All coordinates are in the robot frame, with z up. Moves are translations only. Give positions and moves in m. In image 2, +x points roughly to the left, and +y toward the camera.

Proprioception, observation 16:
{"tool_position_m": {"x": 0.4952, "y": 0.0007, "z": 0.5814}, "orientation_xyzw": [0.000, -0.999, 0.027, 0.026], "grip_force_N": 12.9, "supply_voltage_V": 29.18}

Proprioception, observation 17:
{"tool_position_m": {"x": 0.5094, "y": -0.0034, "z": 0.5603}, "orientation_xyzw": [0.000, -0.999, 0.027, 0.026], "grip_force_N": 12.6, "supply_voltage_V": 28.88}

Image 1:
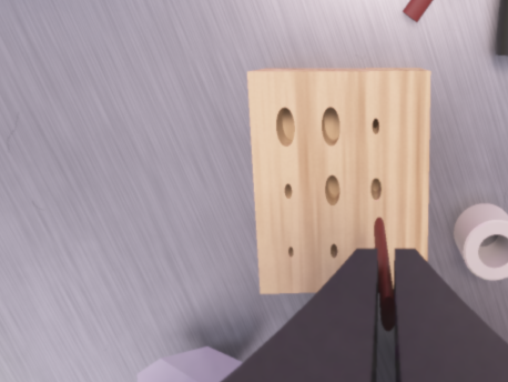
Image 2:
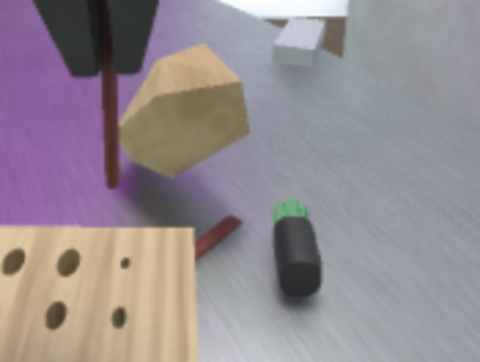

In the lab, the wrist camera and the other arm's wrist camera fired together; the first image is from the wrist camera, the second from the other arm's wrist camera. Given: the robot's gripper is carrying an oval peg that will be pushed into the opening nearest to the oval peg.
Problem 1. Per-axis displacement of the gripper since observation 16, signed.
{"x": 0.0142, "y": -0.0041, "z": -0.0211}

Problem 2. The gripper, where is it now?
{"x": 0.5094, "y": -0.0034, "z": 0.5603}

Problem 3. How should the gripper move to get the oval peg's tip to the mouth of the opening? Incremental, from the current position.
{"x": -0.0002, "y": 0.0001, "z": -0.0345}
